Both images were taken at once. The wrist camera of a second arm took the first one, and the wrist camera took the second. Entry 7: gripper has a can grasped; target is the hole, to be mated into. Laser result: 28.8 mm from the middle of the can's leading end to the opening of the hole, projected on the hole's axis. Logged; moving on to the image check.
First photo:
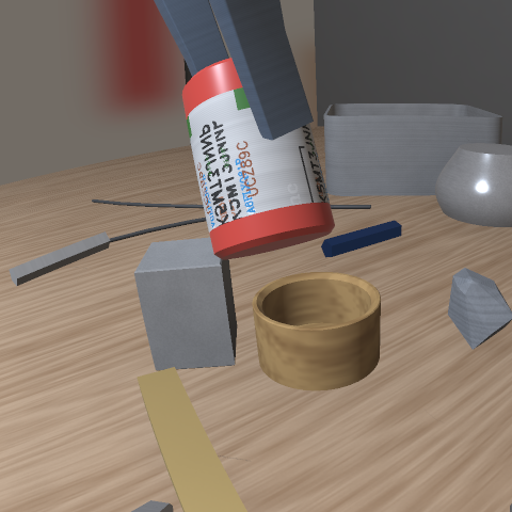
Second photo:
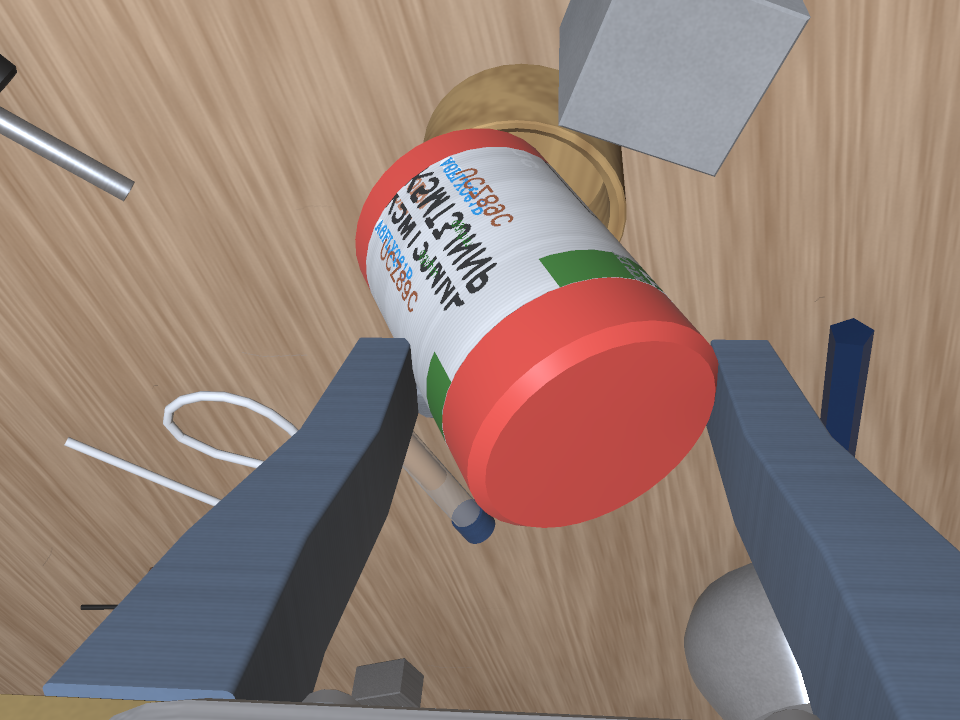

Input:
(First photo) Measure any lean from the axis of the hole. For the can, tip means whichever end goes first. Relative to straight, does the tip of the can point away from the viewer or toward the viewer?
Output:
toward

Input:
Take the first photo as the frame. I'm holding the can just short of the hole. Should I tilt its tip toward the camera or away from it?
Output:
Away from the camera.

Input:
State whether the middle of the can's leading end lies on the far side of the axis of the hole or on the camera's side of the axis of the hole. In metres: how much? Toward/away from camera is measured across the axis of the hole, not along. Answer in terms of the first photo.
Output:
camera's side, 0.0174 m

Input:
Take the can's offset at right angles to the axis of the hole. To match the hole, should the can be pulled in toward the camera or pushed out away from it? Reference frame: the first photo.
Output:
Pushed out

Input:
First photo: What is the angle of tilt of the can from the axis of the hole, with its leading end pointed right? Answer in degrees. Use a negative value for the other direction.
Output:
10

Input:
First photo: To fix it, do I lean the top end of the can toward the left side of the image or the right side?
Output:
Right side

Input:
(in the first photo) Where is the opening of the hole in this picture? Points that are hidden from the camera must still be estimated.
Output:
(316, 297)

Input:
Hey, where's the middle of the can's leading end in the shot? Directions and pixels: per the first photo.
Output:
(276, 246)

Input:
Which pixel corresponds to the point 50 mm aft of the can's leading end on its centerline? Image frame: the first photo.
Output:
(245, 110)

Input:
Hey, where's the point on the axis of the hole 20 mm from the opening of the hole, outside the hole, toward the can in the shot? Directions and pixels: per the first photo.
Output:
(314, 249)

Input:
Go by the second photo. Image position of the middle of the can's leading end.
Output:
(456, 222)

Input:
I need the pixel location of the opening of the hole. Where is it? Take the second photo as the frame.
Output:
(517, 219)

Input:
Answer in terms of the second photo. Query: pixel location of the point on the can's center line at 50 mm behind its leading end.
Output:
(567, 388)

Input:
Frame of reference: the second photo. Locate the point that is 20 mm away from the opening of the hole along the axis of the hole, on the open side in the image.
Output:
(513, 272)

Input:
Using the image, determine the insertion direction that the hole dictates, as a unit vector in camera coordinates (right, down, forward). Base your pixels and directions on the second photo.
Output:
[0.07, -0.70, 0.71]

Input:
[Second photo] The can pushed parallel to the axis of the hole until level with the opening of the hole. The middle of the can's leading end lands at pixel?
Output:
(467, 146)

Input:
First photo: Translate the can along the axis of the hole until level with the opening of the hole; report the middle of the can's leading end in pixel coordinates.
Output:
(282, 320)
